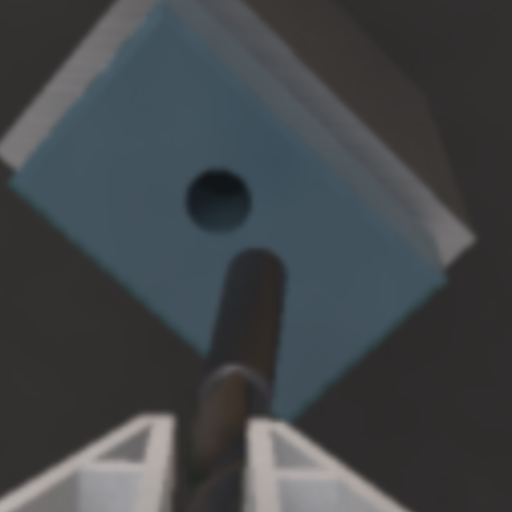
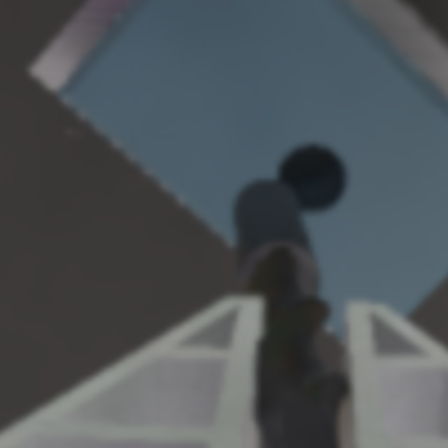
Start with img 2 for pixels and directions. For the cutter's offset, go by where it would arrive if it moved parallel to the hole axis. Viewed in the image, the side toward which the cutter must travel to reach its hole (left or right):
Right
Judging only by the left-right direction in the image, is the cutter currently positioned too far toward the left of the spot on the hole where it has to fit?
Yes
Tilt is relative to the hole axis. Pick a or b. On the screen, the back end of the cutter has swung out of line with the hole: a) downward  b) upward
b
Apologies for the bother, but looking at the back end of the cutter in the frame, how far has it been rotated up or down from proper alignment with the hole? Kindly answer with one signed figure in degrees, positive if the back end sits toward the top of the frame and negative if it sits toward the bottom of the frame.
+3°
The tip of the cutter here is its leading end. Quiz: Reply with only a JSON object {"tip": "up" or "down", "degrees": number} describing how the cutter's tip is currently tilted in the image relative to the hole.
{"tip": "down", "degrees": 3}
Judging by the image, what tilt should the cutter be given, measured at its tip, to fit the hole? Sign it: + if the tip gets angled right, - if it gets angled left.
2°
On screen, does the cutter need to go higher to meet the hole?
No
